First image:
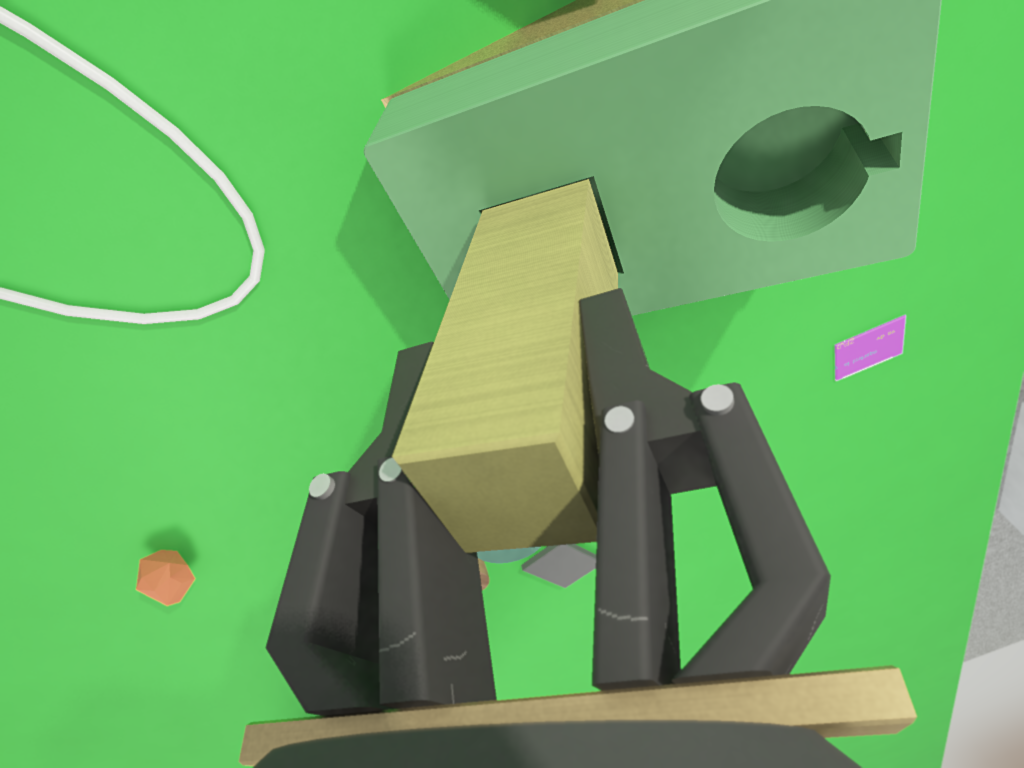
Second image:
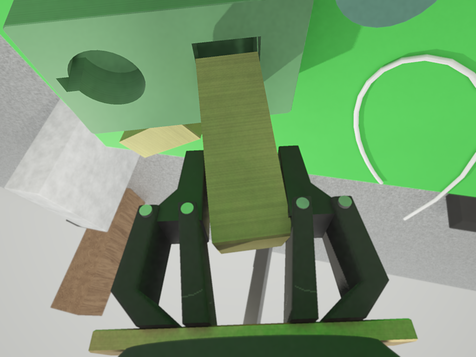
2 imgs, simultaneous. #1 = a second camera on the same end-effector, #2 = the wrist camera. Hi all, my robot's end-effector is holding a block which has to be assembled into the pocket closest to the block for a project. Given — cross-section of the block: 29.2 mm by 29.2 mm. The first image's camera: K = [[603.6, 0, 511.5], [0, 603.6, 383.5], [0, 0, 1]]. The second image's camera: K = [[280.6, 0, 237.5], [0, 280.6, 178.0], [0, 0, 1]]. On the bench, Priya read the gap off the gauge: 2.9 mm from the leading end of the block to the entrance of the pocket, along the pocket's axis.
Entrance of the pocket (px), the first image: (553, 243)
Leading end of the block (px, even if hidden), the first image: (552, 241)
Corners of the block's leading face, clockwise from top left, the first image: (487, 211), (586, 182), (614, 271), (523, 292)
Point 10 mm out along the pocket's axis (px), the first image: (551, 264)
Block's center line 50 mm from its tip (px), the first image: (530, 362)
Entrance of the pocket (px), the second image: (228, 67)
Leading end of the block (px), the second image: (228, 75)
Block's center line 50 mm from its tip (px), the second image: (240, 163)
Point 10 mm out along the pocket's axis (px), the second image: (230, 82)
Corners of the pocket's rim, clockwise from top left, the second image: (191, 43), (261, 36), (258, 87), (201, 93)
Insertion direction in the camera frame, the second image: [-0.11, -0.89, 0.44]
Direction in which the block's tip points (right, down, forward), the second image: [-0.12, -0.93, 0.36]
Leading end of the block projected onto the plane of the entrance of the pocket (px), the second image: (227, 71)
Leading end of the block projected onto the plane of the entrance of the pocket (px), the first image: (552, 235)

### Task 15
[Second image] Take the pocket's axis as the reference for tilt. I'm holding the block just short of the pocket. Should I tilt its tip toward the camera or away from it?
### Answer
Away from the camera.

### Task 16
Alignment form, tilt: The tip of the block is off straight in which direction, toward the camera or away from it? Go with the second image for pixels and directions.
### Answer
The tip is off straight by 5° toward the camera.

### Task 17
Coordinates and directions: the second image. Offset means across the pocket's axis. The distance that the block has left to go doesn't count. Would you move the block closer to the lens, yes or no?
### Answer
Yes

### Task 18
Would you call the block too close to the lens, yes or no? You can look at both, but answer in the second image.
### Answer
No

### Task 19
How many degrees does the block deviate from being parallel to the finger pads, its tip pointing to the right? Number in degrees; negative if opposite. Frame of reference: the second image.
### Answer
-5
